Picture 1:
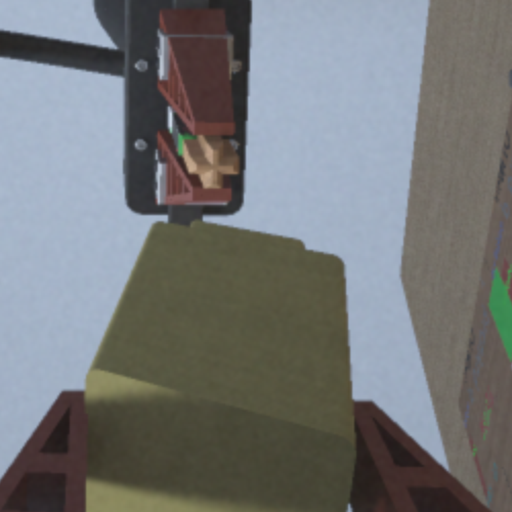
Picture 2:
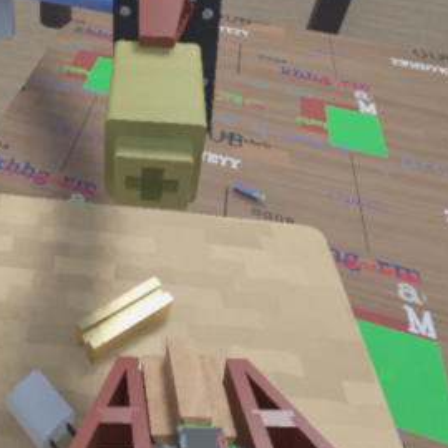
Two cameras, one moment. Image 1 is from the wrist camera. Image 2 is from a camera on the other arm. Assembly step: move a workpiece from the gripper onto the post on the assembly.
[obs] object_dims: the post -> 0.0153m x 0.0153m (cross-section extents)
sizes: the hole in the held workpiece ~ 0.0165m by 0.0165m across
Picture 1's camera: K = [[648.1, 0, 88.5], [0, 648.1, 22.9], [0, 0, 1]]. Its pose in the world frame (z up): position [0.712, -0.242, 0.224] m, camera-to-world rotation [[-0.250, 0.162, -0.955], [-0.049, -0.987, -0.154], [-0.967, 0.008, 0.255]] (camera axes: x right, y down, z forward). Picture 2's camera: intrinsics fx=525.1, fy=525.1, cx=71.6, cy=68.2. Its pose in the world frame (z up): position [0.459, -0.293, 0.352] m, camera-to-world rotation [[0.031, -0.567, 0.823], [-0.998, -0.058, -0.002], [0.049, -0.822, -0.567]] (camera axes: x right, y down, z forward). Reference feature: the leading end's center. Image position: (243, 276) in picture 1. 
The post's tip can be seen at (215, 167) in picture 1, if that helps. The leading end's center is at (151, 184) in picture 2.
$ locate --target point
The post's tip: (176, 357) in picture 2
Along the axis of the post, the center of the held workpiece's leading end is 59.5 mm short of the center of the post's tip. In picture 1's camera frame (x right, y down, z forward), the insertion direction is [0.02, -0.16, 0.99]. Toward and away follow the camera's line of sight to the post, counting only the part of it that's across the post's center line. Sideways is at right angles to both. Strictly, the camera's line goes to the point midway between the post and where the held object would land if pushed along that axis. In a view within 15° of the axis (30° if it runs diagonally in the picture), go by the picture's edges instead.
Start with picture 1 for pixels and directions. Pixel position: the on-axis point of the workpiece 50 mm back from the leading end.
(207, 481)
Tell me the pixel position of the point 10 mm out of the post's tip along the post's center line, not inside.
(220, 180)
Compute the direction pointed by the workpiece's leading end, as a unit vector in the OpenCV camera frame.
[0.32, -0.26, 0.91]
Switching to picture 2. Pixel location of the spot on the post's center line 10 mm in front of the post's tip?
(168, 319)
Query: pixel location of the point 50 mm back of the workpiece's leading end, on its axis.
(154, 83)
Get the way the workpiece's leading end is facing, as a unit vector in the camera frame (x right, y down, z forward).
[-0.14, 0.62, -0.77]
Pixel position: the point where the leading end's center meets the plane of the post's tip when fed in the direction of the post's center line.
(185, 344)
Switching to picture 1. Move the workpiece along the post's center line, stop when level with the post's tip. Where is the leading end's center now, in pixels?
(202, 173)
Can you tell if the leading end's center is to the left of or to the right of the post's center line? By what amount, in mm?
left, 4 mm
